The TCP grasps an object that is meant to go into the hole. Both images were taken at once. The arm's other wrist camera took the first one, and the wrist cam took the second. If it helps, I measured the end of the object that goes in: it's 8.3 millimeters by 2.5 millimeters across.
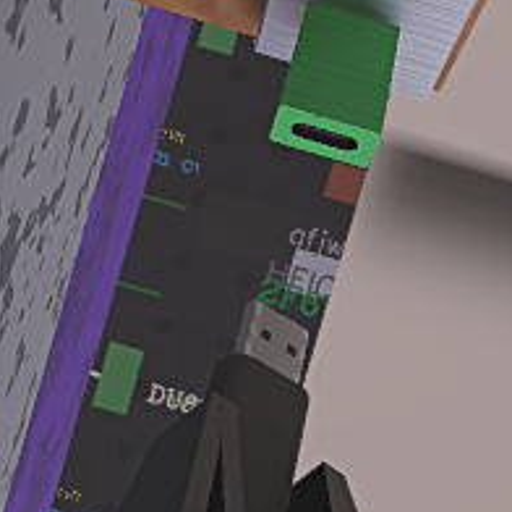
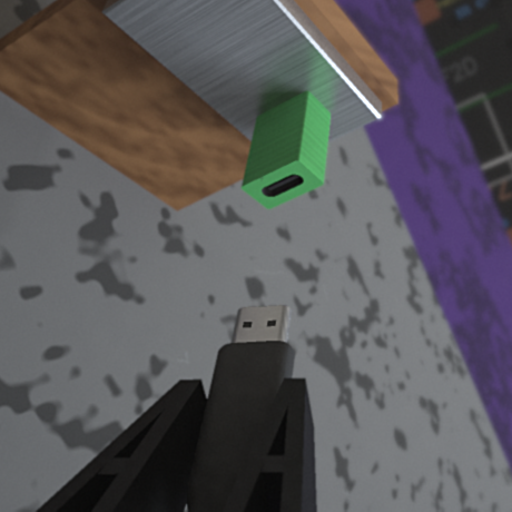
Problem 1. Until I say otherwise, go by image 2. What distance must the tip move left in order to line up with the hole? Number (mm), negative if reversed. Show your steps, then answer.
Tip at [264, 309], hole at [282, 185]
Gap along the axis ≈ 25.4 mm
Pushed straight in, it lands at [283, 189]
Its miss has a component of 1.9 px right
Scale that way ≈ 5.68 px/mm
Offset = 1.9 / 5.68 = 0.3 mm
Answer: 0.3

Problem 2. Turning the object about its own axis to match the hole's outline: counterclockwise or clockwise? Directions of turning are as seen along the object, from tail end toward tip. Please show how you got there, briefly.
Across its tip, its midline runs from [238, 310] to [291, 308]
Matched to the hole, that would run from [245, 317] to [285, 301]
So it's rolled about 28° clockwise
Answer: Counterclockwise

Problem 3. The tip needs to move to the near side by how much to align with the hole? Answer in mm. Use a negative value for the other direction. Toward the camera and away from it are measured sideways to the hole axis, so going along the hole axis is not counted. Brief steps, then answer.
Image 2: tip at [264, 309], hole at [282, 185]
Image 1: tip at [278, 318], hole at [324, 137]
Let g be the gap along the axis, d the offset away from image 2's camera, and s the offset to the right in image 2
s ≈ 0.3 mm
In image 2 it looks 19.6 mm out along the axis: 0.75 g + 0.66 d = 19.6
In image 1 it looks -0.5 mm across the axis (right is positive): -0.79 d + 0.62 s = -0.5
Solving: g = 25.4 mm, d = 0.9 mm
Answer: 0.9

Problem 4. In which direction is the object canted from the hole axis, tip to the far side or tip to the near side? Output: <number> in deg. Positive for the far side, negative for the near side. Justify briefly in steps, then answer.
Tip at [264, 309]
20 mm back along its center line: [242, 436]
If it were straight, that would be at [244, 437]
The difference has a component of 0.2 px to the near side
At about 2.77 px/mm, that's 0.2 / 2.77 = 0.1 mm
Its tail end leans asin(0.1 / 20) = 0° that way
Answer: 0

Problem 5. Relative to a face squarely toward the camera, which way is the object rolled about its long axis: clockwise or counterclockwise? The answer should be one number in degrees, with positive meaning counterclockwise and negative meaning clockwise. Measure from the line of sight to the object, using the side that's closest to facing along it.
19
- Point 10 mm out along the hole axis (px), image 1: [309, 201]
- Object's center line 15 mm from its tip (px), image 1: [245, 452]
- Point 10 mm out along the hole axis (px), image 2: [275, 228]
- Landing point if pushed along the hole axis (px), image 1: [319, 140]

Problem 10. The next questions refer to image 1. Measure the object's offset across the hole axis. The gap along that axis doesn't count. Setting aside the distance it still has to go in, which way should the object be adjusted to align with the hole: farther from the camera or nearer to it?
Nearer

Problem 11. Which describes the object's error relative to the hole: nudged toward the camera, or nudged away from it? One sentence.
It's nudged away from the camera.
